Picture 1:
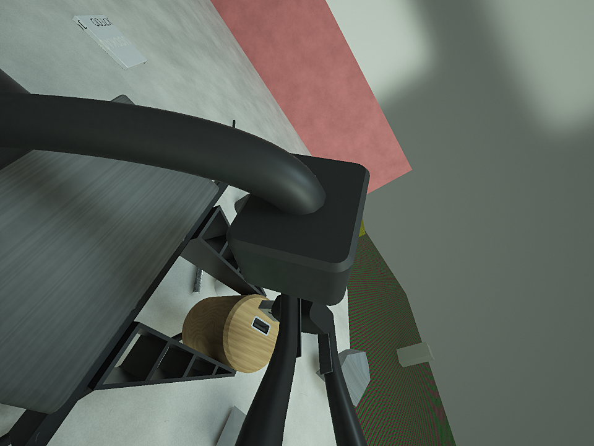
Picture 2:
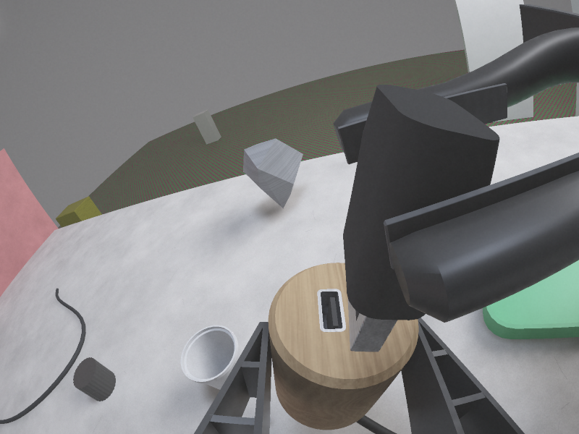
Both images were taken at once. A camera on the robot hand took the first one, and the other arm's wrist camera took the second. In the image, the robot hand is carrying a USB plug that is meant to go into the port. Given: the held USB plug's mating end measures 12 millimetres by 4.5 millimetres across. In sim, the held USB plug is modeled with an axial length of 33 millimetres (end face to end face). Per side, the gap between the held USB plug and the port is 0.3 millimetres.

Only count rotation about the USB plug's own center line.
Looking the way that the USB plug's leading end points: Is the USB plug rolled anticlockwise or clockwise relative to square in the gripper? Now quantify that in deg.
Clockwise, 8 degrees
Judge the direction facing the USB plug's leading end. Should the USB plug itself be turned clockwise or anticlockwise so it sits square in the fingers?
Clockwise
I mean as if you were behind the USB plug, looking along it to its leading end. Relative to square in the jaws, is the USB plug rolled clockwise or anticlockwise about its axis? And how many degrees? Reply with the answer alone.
Clockwise, 8 degrees
